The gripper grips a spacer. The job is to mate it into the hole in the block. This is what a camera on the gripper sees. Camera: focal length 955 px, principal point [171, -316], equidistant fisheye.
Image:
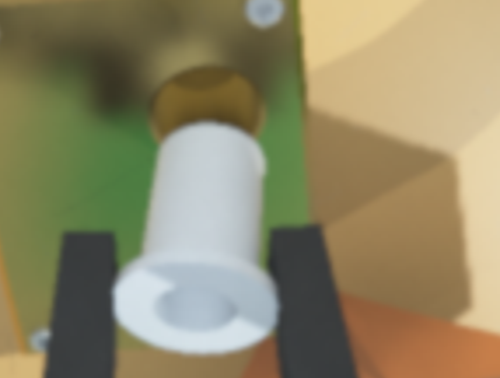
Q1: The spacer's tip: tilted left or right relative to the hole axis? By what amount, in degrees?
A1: right, 8°

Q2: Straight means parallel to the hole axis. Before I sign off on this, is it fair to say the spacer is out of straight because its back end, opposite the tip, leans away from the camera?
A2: Yes

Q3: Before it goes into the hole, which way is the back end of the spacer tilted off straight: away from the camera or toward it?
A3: The back end is tilted 13° away from the camera.

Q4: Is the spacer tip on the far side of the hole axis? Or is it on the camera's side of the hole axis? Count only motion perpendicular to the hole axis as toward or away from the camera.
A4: far side

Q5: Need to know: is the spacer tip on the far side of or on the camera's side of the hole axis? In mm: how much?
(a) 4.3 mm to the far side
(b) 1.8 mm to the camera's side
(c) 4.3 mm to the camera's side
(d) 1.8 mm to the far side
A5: a

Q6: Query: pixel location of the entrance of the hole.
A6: [207, 116]

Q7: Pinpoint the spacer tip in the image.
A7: [211, 161]

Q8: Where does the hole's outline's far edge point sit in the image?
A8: [212, 160]

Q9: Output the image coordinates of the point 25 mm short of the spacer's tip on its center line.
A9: [196, 295]

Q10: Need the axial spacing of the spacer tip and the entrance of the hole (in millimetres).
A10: 6.1 mm

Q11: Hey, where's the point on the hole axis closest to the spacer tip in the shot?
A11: [209, 136]

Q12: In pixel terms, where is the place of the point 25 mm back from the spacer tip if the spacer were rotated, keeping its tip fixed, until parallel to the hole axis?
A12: [222, 265]
